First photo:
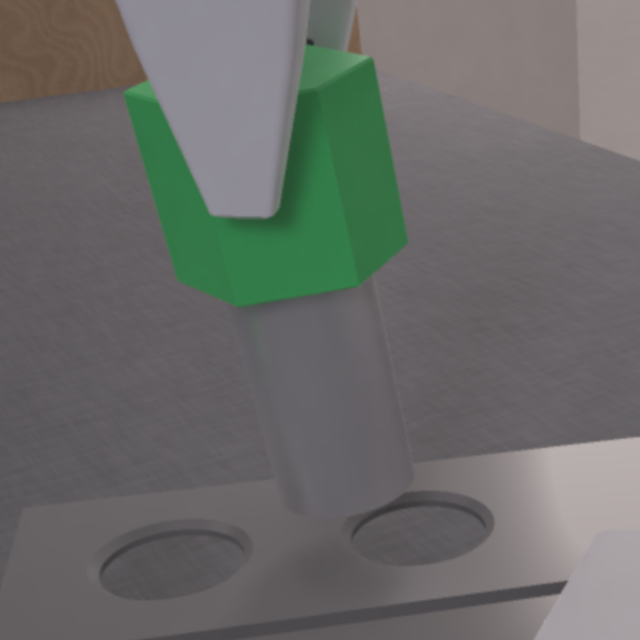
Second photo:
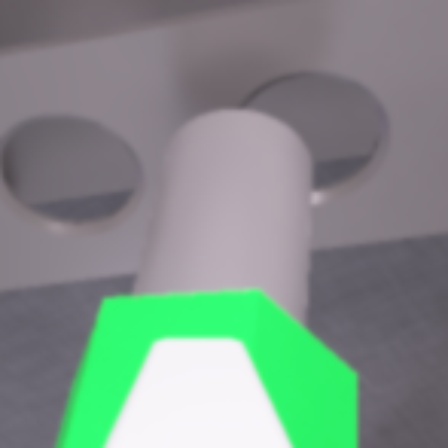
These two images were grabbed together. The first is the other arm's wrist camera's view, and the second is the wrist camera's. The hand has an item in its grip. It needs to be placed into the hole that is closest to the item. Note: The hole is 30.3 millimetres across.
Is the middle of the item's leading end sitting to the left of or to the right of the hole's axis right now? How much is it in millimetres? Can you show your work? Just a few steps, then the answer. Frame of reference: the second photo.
Tip at [238, 170], hole at [308, 141]
Gap along the axis ≈ 11.0 mm
Pushed straight in, it lands at [238, 137]
Its miss has a component of 69.5 px to the left
Scale that way ≈ 4.77 px/mm
Offset = 69.5 / 4.77 = 14.6 mm
Answer: Left, 14.6 mm
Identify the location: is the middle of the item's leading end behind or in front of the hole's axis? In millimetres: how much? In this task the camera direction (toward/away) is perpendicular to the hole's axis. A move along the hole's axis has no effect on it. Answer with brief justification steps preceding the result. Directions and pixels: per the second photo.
The second photo: tip at [238, 170], hole at [308, 141]
The first photo: tip at [347, 483], hole at [418, 526]
Let g be the gap along the axis, d the offset away from the second photo's camera, and s the offset to the right in the second photo
s ≈ -14.5 mm
In the second photo it looks 4.1 mm out along the axis: 0.59 g + 0.8 d + 0.05 s = 4.1
In the first photo it looks 11.1 mm out along the axis: 0.87 g - 0.49 d - 0.03 s = 11.1
Solving: g = 11.1 mm, d = -2.1 mm
Answer: In front, 2.1 mm
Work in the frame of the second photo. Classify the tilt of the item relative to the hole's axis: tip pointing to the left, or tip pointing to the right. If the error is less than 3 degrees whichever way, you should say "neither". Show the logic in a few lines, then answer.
Tip at [238, 170]
30 mm back along its center line: [222, 278]
If it were straight, that would be at [237, 276]
The difference has a component of 14.8 px to the left
At about 5.68 px/mm, that's 14.8 / 5.68 = 2.6 mm
Its back end leans asin(2.6 / 30) = 5° that way, so its tip points to the right
Answer: Right
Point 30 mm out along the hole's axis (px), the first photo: [405, 405]
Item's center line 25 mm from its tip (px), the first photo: [323, 381]
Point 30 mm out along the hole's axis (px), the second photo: [317, 238]
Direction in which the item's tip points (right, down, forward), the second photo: [0.12, -0.69, 0.71]
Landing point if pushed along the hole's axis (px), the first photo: [353, 526]
